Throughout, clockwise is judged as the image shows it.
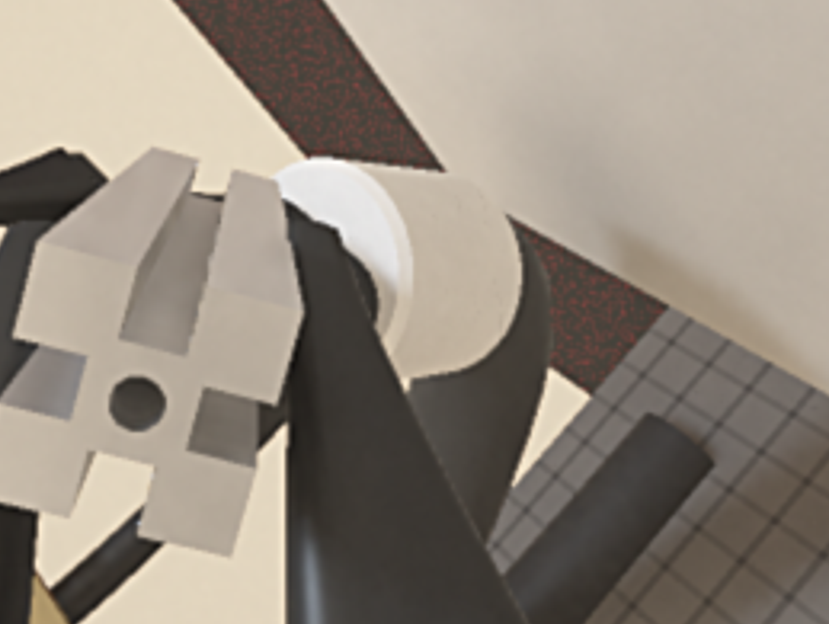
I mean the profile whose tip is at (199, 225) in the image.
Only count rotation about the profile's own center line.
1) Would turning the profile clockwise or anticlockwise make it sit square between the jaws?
Anticlockwise
